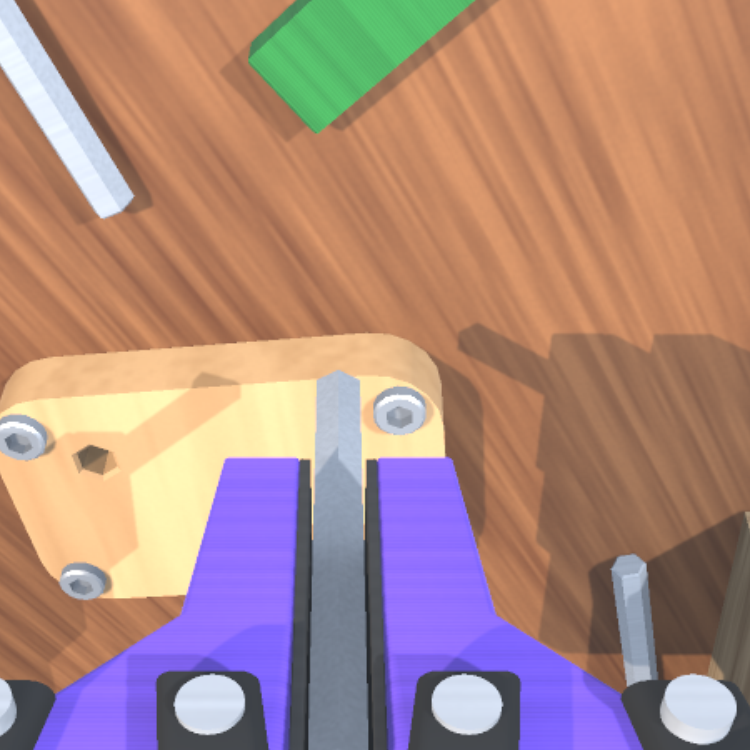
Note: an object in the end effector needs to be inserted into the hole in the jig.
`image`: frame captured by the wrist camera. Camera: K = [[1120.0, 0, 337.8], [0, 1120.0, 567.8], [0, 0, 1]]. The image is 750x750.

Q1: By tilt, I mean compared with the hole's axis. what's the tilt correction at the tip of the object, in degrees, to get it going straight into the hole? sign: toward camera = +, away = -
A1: +4°
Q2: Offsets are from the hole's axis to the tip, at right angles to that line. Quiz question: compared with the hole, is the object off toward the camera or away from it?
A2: Toward it
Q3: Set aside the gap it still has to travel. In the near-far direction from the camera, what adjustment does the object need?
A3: Move it farther from the camera.
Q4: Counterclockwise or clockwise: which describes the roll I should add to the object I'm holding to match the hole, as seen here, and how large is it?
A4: Counterclockwise, 7°.
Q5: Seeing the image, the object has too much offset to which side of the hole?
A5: The right
